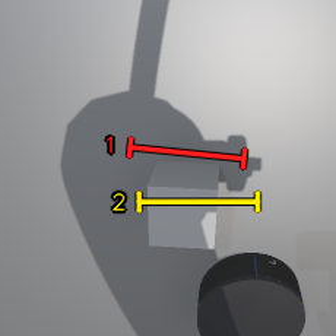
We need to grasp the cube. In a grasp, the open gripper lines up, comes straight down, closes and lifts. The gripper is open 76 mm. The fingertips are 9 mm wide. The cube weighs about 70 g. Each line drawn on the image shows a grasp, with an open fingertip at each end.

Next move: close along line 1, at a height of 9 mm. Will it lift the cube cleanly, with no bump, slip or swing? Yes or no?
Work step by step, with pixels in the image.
Open fingertips: (130, 147) and (243, 158)
Way in: clear.
Between the pads: nothing. They close 5 mm to the side of it.
Answer: No
